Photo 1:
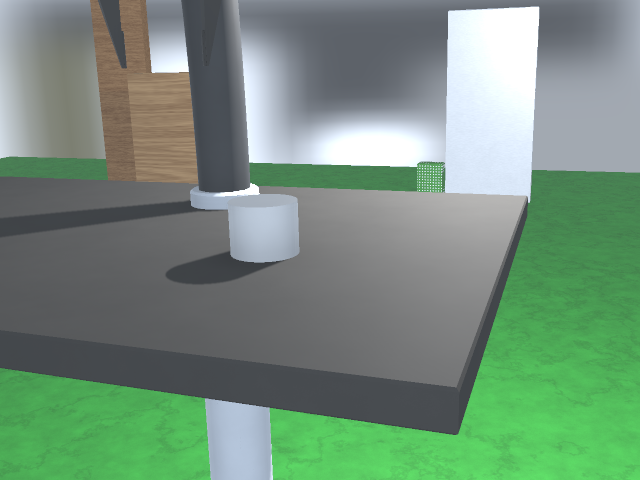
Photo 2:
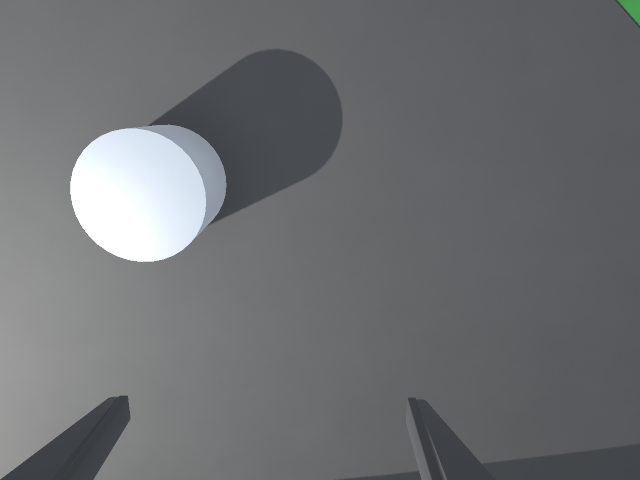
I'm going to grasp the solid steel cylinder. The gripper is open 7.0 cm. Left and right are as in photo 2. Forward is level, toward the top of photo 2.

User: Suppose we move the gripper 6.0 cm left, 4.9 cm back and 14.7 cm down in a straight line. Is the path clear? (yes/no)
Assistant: yes
